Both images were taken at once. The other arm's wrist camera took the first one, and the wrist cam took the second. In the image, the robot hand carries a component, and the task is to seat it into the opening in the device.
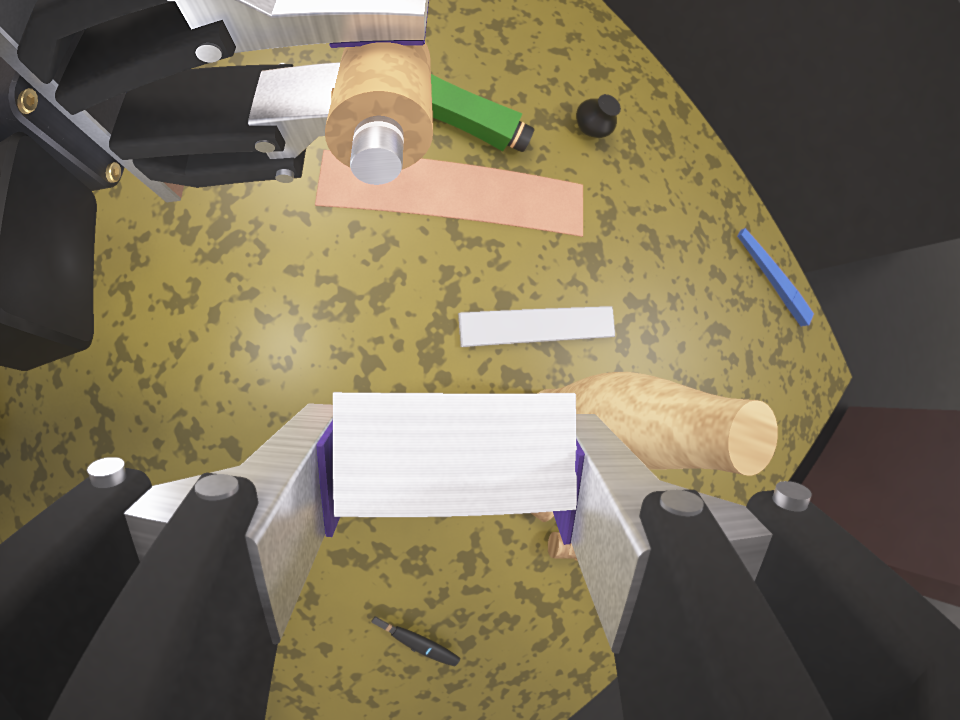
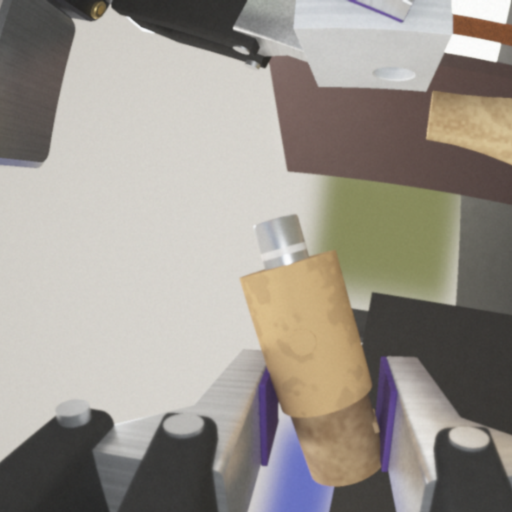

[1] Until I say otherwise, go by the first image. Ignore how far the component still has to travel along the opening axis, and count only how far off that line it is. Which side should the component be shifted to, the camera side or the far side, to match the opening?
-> The far side, 19.7 mm.
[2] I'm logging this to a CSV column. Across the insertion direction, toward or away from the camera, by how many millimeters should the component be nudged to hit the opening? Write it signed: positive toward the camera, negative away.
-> -19.7
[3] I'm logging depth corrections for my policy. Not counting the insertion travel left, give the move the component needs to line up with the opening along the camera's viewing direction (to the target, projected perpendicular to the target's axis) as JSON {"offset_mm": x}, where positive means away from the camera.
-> {"offset_mm": 19.7}
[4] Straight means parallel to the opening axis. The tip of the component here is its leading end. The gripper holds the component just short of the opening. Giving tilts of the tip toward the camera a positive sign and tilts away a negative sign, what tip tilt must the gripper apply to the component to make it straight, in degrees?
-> -18°
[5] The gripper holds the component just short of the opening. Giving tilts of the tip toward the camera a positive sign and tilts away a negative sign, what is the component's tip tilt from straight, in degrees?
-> +18°
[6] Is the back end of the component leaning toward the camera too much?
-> No
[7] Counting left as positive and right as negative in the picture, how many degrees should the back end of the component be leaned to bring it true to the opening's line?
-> -3°
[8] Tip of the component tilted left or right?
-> Right
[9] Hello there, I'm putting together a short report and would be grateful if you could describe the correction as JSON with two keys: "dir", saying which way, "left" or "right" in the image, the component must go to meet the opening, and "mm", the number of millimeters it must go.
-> {"dir": "right", "mm": 16.3}
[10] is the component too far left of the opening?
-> yes
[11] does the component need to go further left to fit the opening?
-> no
